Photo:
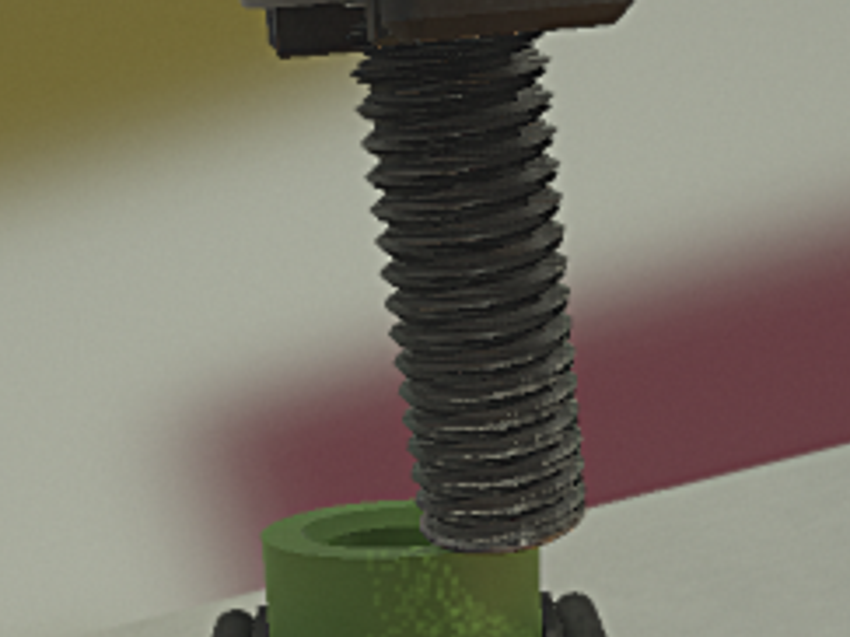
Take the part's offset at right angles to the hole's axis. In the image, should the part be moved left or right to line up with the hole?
Left
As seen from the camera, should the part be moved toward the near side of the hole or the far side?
far
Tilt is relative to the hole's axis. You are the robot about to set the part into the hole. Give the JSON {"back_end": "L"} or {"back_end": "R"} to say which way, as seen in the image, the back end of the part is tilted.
{"back_end": "L"}
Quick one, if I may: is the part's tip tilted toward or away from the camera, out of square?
Away
